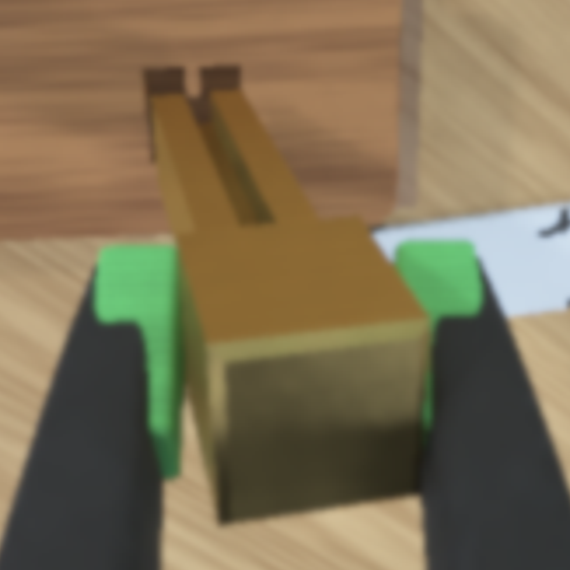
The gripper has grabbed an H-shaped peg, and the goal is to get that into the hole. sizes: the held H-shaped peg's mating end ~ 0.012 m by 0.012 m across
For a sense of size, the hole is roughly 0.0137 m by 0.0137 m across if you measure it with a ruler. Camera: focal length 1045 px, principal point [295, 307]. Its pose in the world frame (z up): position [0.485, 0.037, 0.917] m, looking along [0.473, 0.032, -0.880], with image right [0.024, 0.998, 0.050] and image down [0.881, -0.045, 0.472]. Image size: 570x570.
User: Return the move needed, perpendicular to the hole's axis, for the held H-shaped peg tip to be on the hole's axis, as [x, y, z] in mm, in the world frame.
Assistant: [-0.4, -0.8, 0.0]
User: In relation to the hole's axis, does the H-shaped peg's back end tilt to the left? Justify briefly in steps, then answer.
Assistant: Tip at [198, 135]
50 mm back along its center line: [271, 308]
If it were straight, that would be at [181, 313]
The difference has a component of 88.8 px to the right
At about 10.82 px/mm, that's 88.8 / 10.82 = 8.2 mm
Its back end leans asin(8.2 / 50) = 9° that way, so its tip points to the left
Final answer: No
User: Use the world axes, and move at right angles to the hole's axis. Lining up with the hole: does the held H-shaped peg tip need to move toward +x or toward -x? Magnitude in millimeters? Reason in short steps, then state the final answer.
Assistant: Move to the right ≈ -0.9 mm, along [0.17, 0.99, 0.00]
Move away from the viewer ≈ -0.2 mm, along [0.99, -0.17, 0.00]
x: -0.9 × 0.17 + -0.2 × 0.99 = -0.4 mm
Final answer: 0.4 mm -x
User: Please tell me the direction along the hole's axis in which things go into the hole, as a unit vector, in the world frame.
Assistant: [0.00, 0.00, -1.00]
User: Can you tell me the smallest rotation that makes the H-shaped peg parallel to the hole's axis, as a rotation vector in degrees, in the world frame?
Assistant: [10, 0, 0]
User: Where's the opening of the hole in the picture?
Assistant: [194, 114]
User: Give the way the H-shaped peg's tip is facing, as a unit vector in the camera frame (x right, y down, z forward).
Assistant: [-0.21, -0.46, 0.86]
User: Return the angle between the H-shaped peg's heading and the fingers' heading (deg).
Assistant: 31
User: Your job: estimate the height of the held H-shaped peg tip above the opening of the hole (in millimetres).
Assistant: 8.2
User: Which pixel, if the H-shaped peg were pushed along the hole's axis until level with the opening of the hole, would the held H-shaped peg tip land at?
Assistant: [200, 116]
